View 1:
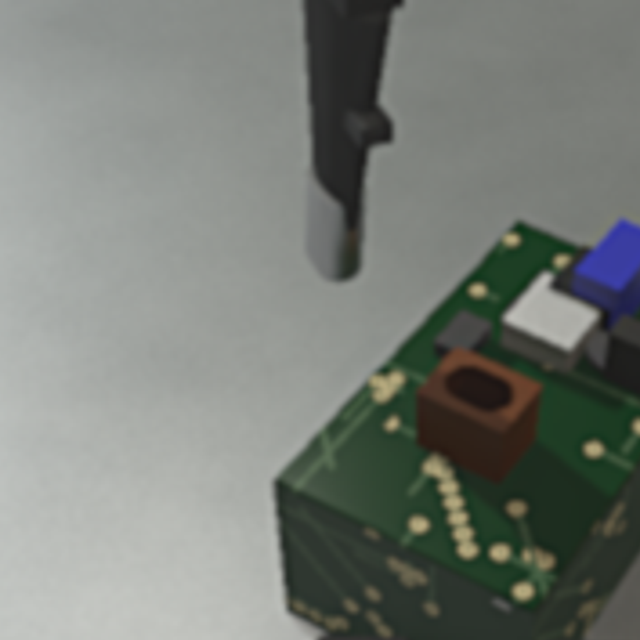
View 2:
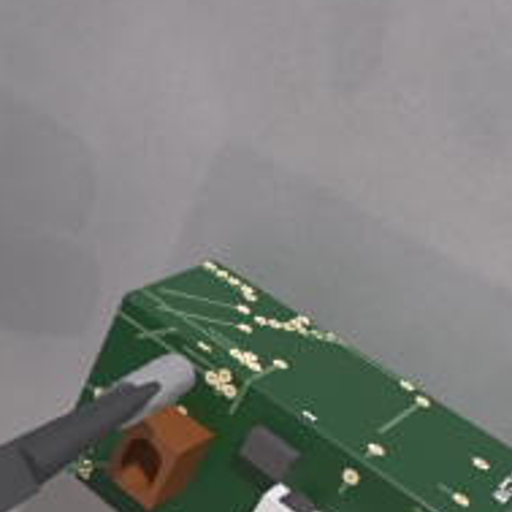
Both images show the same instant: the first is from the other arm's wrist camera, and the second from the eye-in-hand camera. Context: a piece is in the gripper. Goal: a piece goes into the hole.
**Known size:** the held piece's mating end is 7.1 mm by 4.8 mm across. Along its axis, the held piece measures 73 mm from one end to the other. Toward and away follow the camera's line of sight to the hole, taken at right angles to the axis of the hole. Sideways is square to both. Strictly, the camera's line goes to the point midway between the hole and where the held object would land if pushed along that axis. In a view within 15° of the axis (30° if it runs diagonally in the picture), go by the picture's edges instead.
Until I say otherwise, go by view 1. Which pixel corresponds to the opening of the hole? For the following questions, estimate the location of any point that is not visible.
(479, 388)
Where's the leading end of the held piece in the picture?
(333, 261)
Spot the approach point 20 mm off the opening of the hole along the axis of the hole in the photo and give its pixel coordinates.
(489, 232)
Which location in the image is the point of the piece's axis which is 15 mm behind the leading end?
(338, 139)
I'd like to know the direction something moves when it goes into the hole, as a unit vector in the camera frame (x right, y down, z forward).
[-0.09, 0.64, 0.76]
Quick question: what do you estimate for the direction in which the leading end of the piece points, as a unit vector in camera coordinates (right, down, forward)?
[-0.15, 0.63, 0.76]
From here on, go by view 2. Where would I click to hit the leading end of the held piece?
(171, 375)
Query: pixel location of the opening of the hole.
(140, 463)
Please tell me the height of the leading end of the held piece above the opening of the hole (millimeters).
6.8
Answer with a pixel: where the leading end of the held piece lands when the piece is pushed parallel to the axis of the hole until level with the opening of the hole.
(203, 359)
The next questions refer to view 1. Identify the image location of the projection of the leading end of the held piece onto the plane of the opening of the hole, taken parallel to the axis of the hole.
(335, 312)
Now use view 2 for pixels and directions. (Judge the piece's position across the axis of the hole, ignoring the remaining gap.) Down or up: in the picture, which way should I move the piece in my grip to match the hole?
down
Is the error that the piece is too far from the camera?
No
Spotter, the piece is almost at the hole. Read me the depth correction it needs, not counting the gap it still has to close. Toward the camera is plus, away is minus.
-16.4 mm
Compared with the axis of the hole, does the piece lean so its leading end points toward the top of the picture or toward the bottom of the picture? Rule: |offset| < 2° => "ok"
Up
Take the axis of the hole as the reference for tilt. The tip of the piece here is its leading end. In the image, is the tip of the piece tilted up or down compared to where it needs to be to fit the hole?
up
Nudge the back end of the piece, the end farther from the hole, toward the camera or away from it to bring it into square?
Toward the camera
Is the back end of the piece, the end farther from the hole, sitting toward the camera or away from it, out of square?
Away from it
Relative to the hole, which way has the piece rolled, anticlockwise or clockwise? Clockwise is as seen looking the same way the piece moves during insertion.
Clockwise
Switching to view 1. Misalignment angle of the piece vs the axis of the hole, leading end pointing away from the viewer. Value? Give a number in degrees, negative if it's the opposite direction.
1
